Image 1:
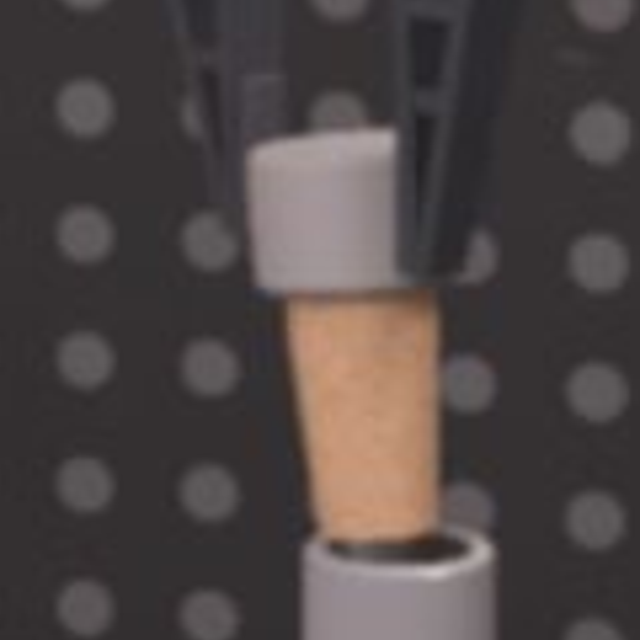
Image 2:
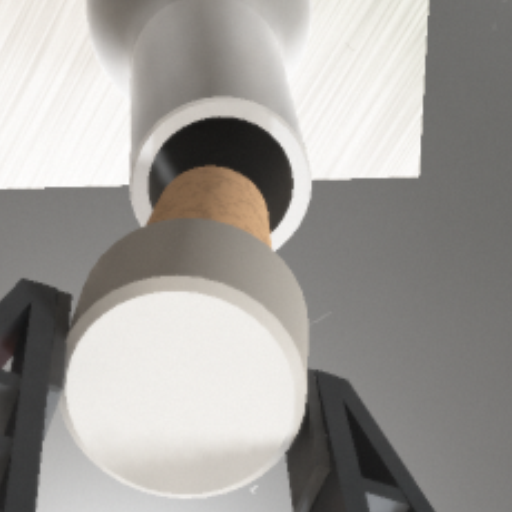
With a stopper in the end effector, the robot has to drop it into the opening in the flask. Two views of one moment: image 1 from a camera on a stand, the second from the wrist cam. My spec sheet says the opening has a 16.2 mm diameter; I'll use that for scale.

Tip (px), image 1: x=378, y=528
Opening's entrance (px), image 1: x=399, y=546
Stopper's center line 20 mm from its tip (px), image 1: x=364, y=345
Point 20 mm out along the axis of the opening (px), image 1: x=401, y=366
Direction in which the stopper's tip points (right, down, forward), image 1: [0.09, 0.99, 0.07]
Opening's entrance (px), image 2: x=220, y=186
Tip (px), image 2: x=211, y=219
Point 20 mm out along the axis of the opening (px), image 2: x=229, y=261
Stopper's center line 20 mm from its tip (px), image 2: x=198, y=293
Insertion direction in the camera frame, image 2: [-0.04, -0.50, 0.86]
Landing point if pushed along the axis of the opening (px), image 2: x=211, y=211
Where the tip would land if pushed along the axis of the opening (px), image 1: x=378, y=551
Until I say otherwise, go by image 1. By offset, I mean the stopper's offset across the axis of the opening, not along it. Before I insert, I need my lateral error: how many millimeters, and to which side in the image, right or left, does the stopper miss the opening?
2 mm, left
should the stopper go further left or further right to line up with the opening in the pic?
further right
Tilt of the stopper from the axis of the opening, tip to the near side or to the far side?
Near side
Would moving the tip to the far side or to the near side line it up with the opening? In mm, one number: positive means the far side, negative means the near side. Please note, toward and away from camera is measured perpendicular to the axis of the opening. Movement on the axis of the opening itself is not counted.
+2
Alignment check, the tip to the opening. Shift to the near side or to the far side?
Far side
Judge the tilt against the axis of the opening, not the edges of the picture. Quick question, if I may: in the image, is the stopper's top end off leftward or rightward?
It is off 5° leftward.
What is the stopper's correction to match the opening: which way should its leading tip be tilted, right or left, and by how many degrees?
Left, 5 degrees
